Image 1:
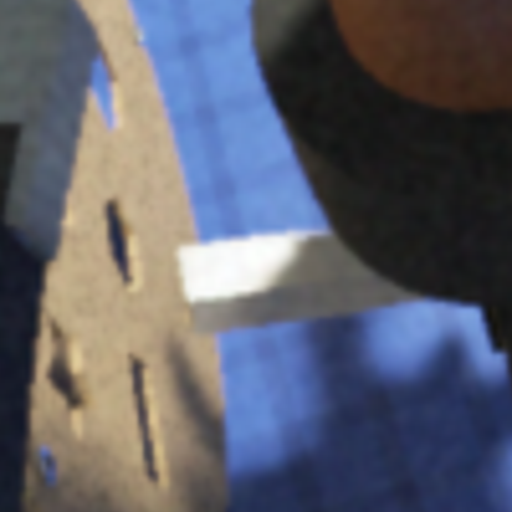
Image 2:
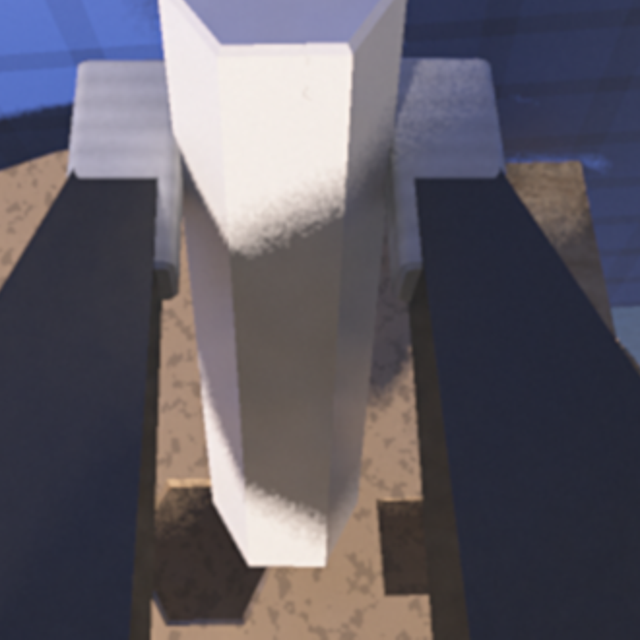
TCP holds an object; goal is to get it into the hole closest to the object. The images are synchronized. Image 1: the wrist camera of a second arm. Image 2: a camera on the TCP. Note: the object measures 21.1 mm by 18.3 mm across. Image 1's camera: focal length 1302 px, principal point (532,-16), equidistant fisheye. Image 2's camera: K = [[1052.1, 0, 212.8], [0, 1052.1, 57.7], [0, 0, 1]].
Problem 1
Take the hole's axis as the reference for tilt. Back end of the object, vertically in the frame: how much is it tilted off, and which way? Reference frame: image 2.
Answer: 17°, up

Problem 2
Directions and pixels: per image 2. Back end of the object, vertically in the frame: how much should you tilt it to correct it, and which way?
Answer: 17°, down

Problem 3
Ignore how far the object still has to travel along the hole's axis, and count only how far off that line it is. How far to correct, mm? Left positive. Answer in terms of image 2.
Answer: 12.3 mm

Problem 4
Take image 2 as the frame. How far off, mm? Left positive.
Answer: -12.3 mm

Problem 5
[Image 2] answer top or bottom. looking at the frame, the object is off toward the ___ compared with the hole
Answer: top

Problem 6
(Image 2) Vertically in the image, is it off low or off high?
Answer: High

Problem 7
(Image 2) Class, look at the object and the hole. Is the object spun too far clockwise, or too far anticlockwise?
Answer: clockwise

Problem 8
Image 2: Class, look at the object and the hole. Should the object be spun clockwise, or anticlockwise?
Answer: anticlockwise
